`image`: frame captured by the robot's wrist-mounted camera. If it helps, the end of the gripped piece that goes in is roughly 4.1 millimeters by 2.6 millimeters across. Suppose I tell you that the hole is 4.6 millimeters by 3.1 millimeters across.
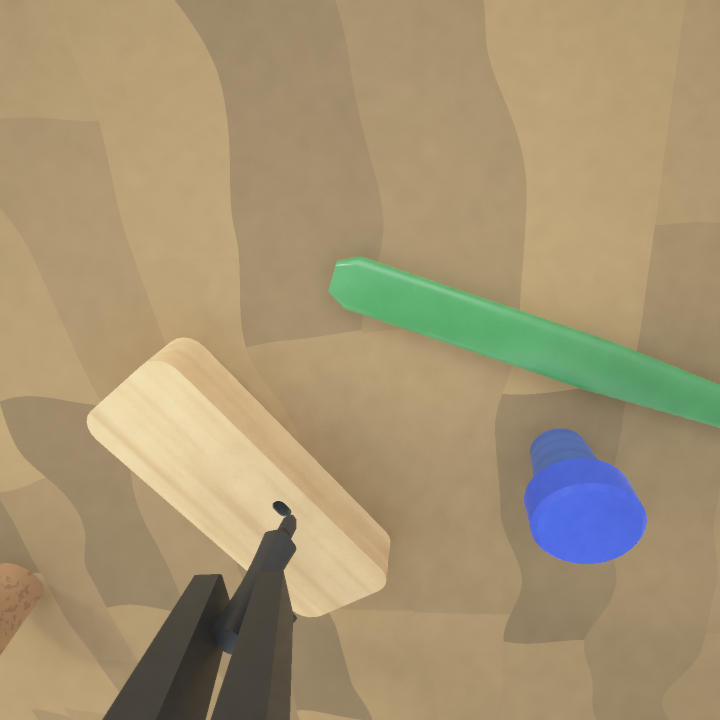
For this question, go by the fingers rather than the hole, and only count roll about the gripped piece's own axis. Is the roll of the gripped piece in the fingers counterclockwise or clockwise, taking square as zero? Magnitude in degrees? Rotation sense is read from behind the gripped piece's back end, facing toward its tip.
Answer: counterclockwise, 23°

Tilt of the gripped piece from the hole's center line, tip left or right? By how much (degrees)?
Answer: right, 6°

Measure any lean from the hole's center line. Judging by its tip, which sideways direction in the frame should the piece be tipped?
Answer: Left

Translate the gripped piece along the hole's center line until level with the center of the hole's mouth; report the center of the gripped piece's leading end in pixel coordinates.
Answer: (294, 512)

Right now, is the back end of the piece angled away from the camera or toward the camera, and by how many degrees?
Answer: Away from the camera, 4 degrees

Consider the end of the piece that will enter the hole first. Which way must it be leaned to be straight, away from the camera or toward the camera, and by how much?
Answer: Away from the camera, 4°

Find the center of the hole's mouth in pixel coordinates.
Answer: (281, 508)

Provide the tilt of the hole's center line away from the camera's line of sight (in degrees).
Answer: 47°

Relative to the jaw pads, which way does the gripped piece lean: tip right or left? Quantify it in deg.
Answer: right, 14°

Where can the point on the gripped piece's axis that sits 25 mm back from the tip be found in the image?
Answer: (241, 617)

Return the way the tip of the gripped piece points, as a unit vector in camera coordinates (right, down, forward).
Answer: [0.26, -0.45, 0.85]

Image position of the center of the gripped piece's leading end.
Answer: (292, 518)

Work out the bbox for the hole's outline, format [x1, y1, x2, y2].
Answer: [273, 501, 290, 515]

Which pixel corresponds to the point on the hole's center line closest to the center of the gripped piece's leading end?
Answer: (279, 514)
